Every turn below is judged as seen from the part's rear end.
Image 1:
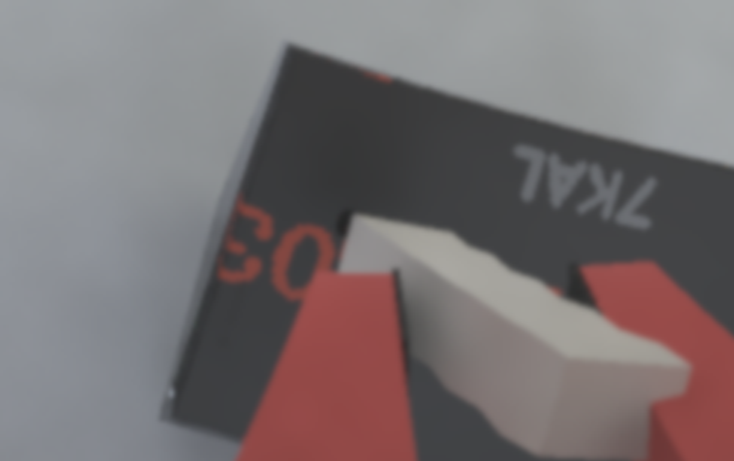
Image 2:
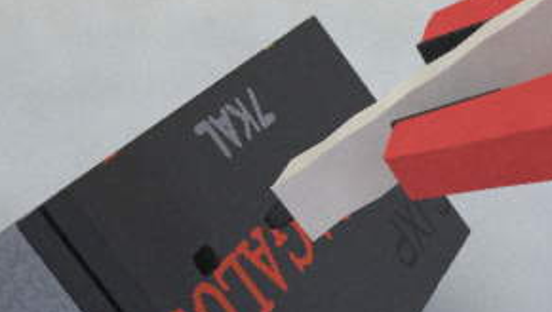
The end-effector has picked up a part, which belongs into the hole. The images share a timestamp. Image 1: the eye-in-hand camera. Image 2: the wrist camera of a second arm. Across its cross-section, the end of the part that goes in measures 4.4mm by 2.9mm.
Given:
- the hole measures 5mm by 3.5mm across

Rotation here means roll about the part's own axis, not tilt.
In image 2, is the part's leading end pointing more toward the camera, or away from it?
away
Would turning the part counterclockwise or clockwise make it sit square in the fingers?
counterclockwise
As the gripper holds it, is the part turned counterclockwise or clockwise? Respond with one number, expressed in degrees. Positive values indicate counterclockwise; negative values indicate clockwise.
-15
